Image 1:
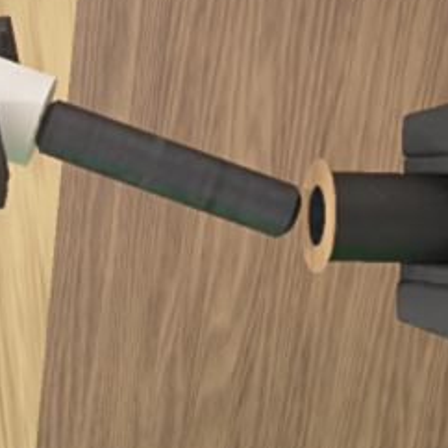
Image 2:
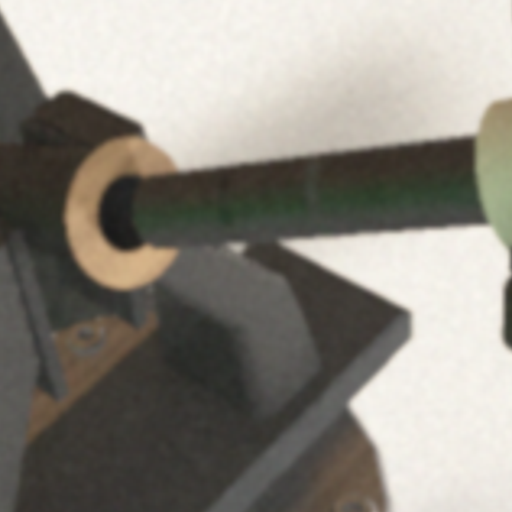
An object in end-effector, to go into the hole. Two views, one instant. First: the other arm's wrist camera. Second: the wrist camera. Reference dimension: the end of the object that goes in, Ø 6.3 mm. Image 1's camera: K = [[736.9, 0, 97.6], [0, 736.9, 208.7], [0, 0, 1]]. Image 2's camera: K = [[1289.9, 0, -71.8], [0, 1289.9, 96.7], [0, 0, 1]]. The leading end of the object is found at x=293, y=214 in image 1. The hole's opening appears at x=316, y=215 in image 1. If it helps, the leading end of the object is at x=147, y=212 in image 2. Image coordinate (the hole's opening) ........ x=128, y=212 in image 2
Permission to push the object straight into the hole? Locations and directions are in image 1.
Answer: No. Tilt the object's tail end 18° toward the bottom of the picture, pivoting on its leading end. Then push it straight in.
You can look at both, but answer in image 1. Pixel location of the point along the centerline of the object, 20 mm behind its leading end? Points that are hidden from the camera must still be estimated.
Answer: x=125, y=153
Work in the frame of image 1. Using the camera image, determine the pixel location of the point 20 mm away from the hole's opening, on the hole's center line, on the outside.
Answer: x=138, y=211
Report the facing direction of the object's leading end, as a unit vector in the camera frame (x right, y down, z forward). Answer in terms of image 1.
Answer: [0.94, 0.34, 0.02]
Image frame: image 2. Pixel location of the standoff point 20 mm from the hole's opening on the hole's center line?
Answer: x=300, y=239
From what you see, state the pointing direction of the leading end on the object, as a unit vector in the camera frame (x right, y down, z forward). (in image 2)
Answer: [-0.69, 0.14, 0.71]
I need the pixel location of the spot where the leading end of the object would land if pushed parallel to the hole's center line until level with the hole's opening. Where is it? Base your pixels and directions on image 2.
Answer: x=128, y=210
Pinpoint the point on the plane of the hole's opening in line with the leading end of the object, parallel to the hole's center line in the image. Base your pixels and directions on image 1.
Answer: x=316, y=215
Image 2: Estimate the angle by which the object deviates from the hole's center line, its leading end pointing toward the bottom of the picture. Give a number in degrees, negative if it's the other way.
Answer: +12
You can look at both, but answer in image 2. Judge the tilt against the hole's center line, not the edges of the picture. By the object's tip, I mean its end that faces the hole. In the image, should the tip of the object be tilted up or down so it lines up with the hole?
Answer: up
